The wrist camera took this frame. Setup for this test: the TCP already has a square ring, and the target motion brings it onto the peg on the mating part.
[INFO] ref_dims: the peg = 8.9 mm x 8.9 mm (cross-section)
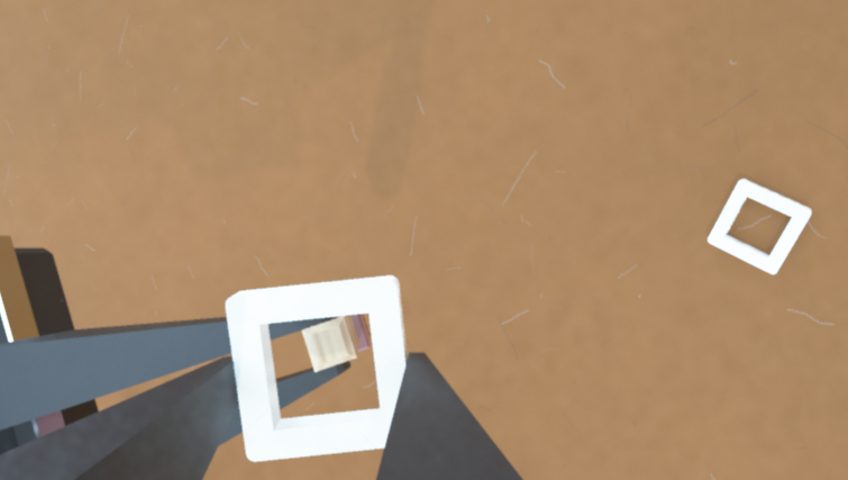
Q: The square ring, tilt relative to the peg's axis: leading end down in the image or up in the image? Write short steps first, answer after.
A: Leading end at x=326, y=363
10 mm back along its center line: x=314, y=381
If it were straight, that would be at x=322, y=368
The difference has a component of 13.0 px down in the image
At about 6.34 px/mm, that's 13.0 / 6.34 = 2.1 mm
Its tail end leans asin(2.1 / 10) = 12° that way, so its leading end points up in the image
Final answer: Up

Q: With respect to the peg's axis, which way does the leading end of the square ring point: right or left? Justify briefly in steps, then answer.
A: Leading end at x=326, y=363
10 mm back along its center line: x=314, y=381
If it were straight, that would be at x=322, y=368
The difference has a component of 7.6 px left
At about 6.34 px/mm, that's 7.6 / 6.34 = 1.2 mm
Its tail end leans asin(1.2 / 10) = 7° that way, so its leading end points right
Final answer: Right

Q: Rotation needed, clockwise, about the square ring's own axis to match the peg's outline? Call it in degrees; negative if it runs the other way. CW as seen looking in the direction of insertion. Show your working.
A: Across its leading end, its midline runs from x=245, y=371 to x=407, y=354
Matched to the peg, that would run from x=249, y=387 to x=403, y=338
So it's rolled about 12° clockwise
Final answer: -12

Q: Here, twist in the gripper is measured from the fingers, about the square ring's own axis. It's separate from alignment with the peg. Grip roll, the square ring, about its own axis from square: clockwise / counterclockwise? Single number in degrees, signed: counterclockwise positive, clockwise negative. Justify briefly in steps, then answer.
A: Across its leading end, its midline runs from x=245, y=371 to x=407, y=354
Square in the fingers, that would run from x=244, y=364 to x=407, y=361
So it's rolled about 5° counterclockwise
Final answer: 5

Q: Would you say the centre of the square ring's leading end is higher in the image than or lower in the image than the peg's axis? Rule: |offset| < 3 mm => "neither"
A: neither

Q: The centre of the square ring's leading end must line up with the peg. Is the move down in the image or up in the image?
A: Up

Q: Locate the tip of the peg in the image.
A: x=329, y=344

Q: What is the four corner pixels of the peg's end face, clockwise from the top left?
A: x=310, y=335, x=338, y=326, x=347, y=353, x=319, y=363

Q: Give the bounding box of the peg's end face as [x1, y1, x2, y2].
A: [310, 326, 347, 363]

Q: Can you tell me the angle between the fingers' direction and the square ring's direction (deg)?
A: 7°

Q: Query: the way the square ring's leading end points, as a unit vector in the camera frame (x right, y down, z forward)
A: [-0.01, -0.10, 1.00]

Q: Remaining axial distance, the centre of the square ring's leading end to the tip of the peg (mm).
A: Unclear from nearly end-on: about 8 to 22 mm. A side view would help.

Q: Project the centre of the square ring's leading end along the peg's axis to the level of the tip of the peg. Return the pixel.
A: x=331, y=355

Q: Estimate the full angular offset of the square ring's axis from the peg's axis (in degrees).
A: 14°
